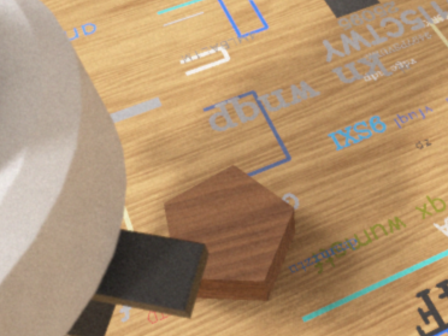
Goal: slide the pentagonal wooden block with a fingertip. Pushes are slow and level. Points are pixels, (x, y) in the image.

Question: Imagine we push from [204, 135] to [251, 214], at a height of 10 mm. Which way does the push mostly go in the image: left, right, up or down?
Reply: down

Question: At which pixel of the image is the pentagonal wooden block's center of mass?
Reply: [230, 237]

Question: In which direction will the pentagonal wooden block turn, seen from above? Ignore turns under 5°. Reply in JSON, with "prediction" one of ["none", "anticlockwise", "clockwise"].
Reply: {"prediction": "clockwise"}
